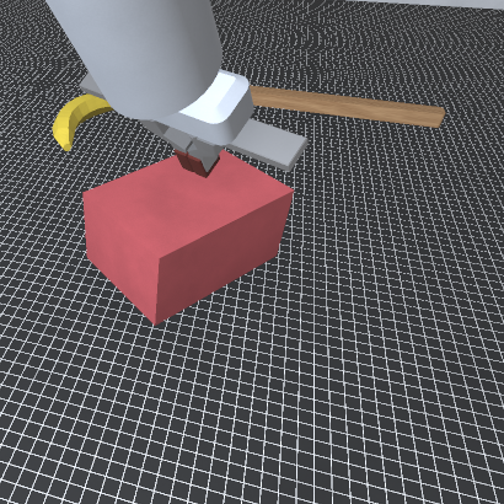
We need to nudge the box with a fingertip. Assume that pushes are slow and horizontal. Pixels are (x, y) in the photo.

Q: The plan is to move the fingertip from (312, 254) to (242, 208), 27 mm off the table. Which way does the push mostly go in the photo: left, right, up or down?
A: left

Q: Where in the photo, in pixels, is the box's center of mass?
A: (184, 225)

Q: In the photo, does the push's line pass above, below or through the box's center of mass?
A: Above it

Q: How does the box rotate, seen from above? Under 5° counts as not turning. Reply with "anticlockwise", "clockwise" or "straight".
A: anticlockwise
